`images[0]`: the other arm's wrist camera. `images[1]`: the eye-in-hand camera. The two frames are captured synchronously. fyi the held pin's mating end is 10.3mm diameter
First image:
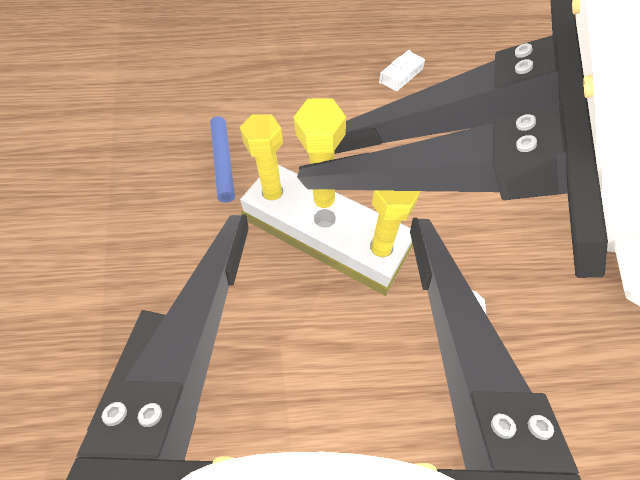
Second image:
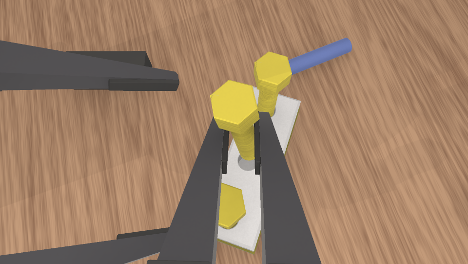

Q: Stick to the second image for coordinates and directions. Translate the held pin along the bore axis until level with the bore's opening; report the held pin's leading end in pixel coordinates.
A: [248, 159]
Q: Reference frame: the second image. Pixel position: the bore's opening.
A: [247, 160]
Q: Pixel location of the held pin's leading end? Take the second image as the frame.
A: [249, 151]
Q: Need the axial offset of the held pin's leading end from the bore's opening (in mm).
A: 16.6
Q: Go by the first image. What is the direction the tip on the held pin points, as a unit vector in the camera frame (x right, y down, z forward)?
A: [0.04, 0.38, 0.92]
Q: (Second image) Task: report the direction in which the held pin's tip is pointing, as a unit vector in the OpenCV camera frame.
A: [0.14, 0.35, 0.93]
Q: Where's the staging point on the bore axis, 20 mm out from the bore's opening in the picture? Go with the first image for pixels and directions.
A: [325, 195]
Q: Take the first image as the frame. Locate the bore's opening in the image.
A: [324, 217]
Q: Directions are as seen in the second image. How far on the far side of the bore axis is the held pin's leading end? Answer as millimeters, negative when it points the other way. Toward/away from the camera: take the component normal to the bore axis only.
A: 0.5
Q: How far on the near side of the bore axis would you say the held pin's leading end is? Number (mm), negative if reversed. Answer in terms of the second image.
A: -0.5
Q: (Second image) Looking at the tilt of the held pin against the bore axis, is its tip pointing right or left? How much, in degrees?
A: 7 degrees right
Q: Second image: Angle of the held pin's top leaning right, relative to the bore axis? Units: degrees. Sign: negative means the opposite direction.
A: -7
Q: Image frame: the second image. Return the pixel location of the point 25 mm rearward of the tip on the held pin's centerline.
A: [244, 134]
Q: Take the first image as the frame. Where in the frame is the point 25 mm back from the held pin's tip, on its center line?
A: [322, 170]
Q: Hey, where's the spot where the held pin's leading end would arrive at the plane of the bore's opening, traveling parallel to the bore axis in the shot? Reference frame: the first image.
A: [324, 217]
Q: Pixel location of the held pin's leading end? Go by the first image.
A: [324, 198]
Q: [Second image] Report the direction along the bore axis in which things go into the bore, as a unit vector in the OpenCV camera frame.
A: [0.01, 0.35, 0.94]
